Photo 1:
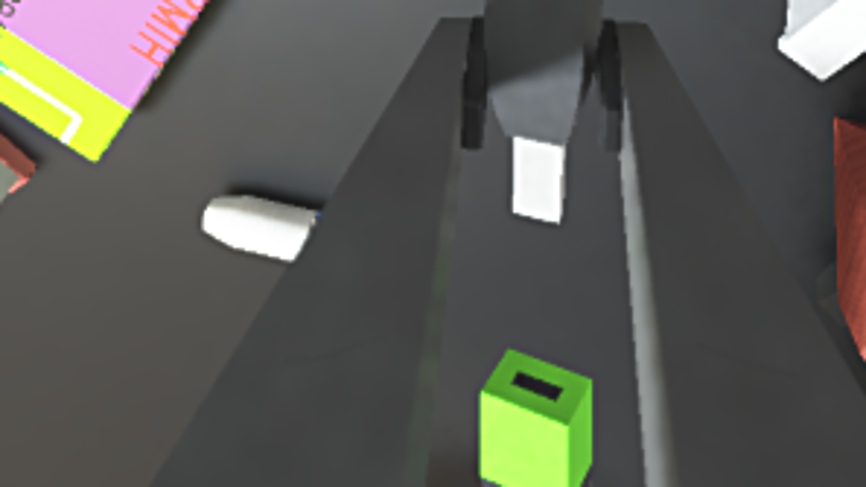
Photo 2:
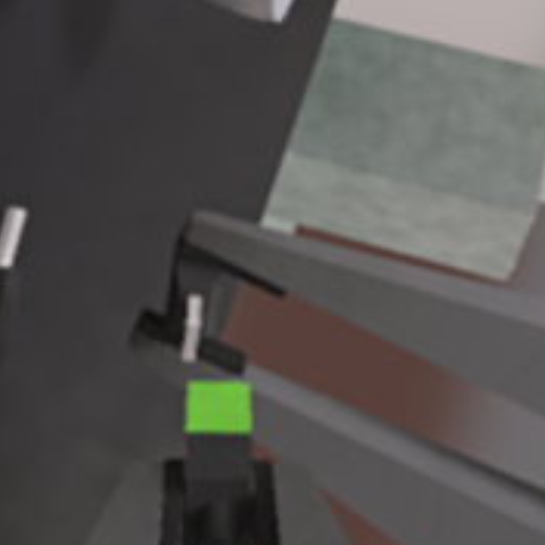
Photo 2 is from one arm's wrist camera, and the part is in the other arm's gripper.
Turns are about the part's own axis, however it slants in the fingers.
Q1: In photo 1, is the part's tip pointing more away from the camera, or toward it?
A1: Away

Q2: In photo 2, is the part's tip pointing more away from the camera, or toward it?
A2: Toward

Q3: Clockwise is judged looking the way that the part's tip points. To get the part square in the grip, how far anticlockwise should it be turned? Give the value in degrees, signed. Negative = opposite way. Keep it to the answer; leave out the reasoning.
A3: 17
